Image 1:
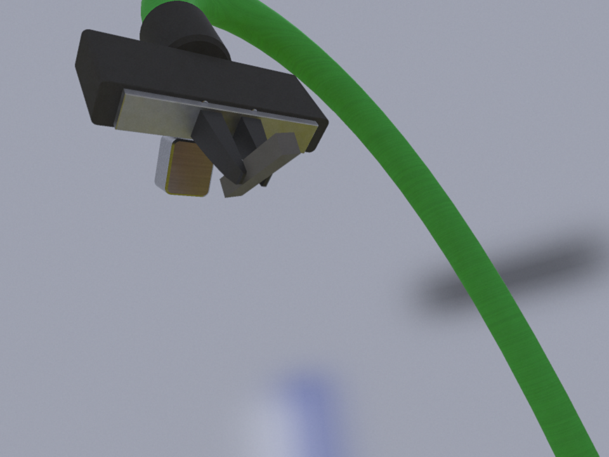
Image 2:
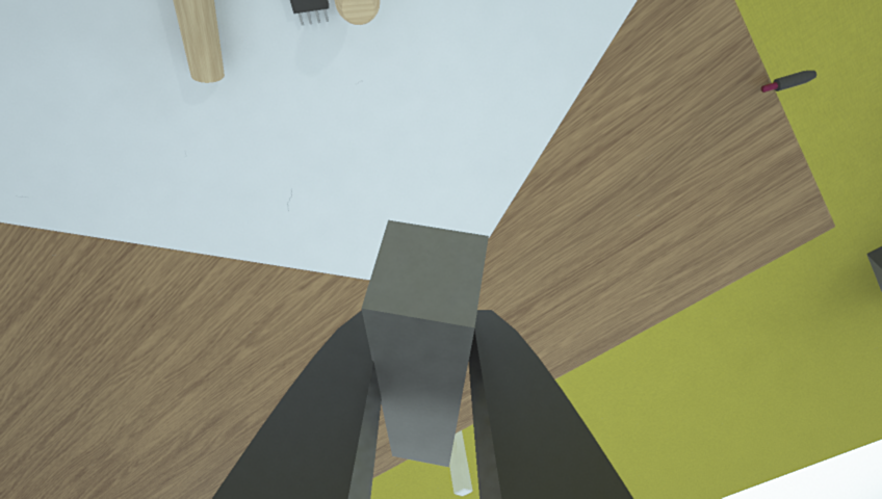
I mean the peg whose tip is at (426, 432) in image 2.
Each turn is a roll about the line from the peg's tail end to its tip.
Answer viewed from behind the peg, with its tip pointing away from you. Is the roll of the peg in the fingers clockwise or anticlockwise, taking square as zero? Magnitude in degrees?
10° clockwise

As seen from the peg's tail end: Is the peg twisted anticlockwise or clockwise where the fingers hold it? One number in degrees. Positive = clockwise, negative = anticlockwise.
10

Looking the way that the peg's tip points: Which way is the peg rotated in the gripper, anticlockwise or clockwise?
Clockwise
